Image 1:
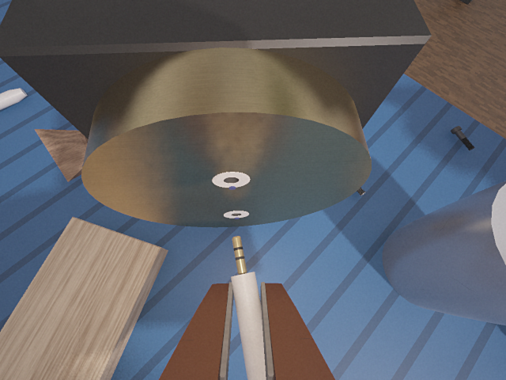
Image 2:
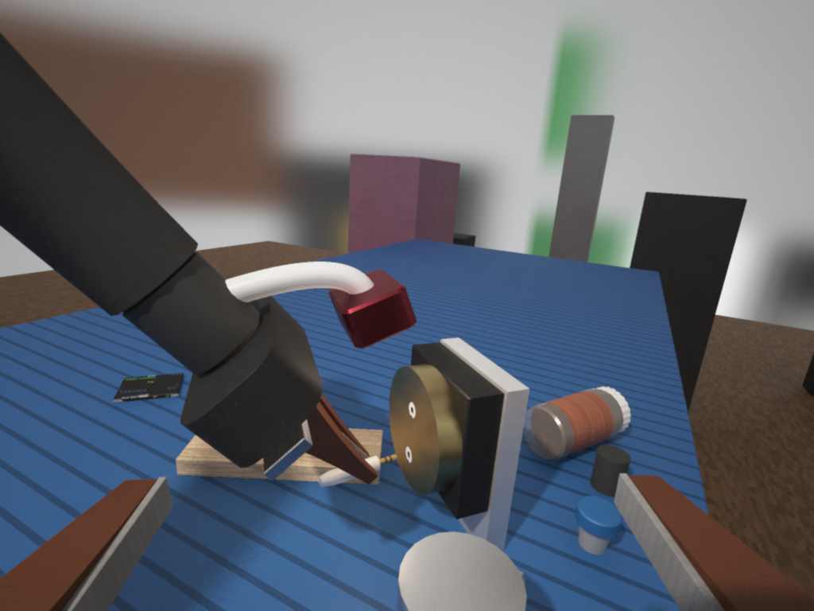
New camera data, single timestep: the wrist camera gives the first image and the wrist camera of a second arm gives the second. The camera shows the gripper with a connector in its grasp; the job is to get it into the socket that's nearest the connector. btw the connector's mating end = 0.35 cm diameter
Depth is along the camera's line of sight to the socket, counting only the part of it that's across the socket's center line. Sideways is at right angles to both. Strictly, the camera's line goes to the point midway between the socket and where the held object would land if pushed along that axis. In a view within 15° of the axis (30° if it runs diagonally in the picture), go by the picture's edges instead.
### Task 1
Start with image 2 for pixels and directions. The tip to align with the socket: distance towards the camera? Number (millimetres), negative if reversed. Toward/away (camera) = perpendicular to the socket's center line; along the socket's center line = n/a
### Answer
0.4
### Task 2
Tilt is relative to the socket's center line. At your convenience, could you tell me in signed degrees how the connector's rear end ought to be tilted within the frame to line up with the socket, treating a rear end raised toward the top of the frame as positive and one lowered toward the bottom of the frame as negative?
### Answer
+6°
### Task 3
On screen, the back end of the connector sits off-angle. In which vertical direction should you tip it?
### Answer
Up
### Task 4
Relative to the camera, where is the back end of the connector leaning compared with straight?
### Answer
Toward the camera
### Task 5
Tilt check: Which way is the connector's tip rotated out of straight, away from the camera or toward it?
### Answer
The tip is rotated 4° away from the camera.
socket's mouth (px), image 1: x=236, y=214
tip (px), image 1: x=236, y=236
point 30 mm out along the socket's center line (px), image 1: x=240, y=296
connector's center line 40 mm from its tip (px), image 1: x=257, y=355
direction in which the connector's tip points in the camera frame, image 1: [-0.20, -0.92, 0.32]
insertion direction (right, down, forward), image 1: [-0.07, -0.93, 0.37]
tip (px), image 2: x=396, y=456
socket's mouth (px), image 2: x=408, y=454
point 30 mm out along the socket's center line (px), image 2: x=365, y=463
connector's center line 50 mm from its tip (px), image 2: x=324, y=480
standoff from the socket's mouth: 8.9 mm
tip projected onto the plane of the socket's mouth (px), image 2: x=408, y=454
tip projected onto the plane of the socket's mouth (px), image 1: x=235, y=214
